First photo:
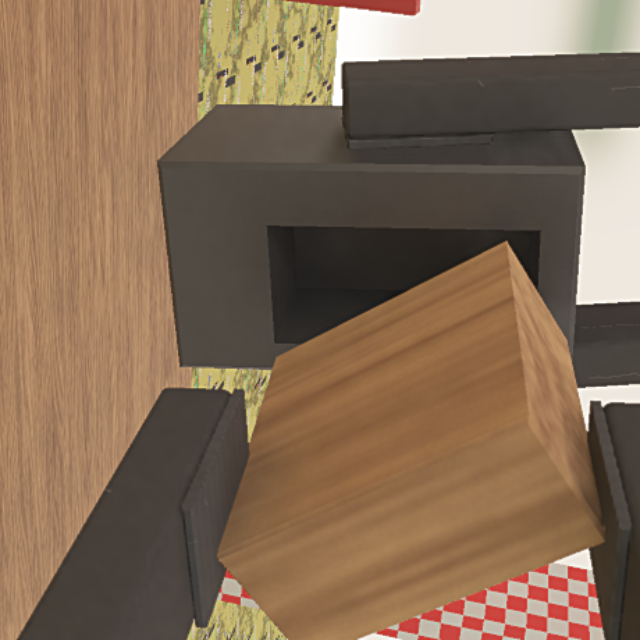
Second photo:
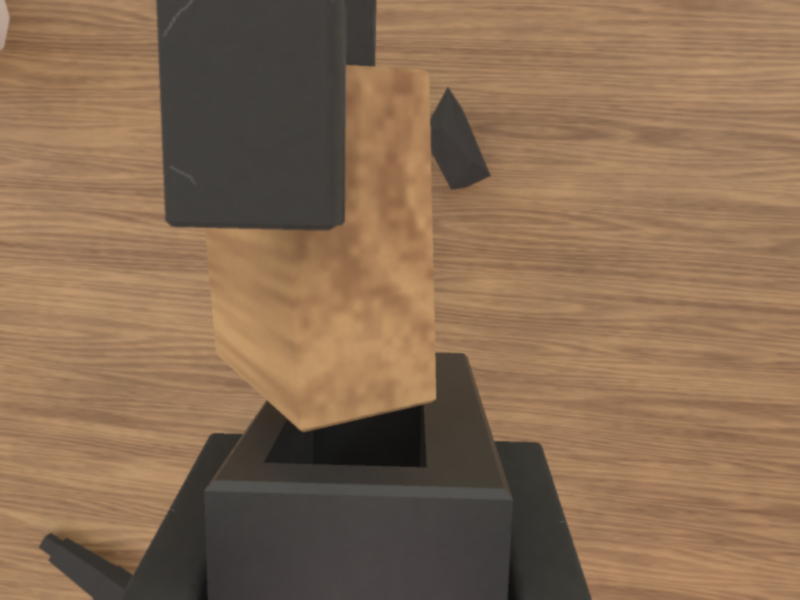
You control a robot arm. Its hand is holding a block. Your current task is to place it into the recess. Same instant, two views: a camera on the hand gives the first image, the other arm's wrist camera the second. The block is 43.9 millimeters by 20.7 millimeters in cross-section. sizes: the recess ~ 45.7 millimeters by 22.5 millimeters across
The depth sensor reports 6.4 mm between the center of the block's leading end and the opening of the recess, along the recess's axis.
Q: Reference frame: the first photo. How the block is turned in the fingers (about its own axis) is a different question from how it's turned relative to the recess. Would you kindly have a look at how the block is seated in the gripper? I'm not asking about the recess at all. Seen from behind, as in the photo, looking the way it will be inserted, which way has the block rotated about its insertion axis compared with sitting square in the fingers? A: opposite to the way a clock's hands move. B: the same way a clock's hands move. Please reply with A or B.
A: A
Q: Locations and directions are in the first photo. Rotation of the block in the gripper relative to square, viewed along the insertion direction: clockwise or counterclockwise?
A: Counterclockwise
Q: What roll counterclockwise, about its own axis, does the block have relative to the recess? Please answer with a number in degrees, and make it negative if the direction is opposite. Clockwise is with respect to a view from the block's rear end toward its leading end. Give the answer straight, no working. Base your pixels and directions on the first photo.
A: +30
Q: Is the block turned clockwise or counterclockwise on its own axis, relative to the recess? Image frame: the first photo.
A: Counterclockwise
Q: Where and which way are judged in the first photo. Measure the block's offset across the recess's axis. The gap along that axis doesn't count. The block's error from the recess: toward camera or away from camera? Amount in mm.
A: Away from camera, 7.1 mm.
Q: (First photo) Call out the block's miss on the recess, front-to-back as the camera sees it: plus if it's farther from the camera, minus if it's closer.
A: +7.1 mm
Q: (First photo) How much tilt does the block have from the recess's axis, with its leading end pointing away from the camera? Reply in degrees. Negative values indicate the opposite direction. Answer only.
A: -3
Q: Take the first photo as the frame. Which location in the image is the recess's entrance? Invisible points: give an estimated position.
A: [402, 289]
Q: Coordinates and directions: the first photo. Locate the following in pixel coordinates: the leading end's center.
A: [419, 346]
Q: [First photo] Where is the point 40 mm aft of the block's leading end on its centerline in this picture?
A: [409, 516]
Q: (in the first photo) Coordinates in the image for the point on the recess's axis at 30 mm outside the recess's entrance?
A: [388, 381]
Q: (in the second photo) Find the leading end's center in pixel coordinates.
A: [312, 377]
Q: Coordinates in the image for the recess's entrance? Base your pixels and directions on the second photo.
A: [358, 408]
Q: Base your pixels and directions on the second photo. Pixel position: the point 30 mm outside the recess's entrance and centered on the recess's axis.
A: [360, 233]
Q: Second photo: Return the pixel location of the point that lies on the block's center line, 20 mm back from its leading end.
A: [304, 256]
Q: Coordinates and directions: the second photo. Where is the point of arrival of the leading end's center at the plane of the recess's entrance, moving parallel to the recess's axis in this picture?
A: [312, 414]
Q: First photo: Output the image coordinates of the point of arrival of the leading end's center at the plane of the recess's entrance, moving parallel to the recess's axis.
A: [421, 328]
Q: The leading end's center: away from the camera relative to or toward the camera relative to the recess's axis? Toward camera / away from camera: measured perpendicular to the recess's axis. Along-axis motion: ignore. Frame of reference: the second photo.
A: Toward
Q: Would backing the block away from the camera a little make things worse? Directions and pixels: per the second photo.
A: No
